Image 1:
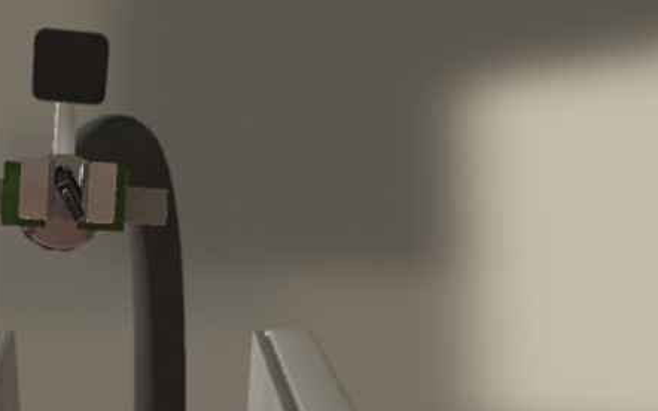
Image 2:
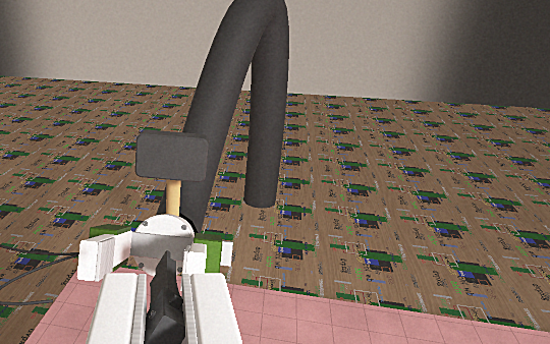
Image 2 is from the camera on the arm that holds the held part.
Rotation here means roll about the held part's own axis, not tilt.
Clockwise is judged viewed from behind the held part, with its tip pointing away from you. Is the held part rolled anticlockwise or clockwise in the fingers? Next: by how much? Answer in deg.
31 degrees clockwise
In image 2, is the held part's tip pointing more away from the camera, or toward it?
Away
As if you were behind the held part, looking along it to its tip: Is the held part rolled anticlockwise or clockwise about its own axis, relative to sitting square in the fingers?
Clockwise
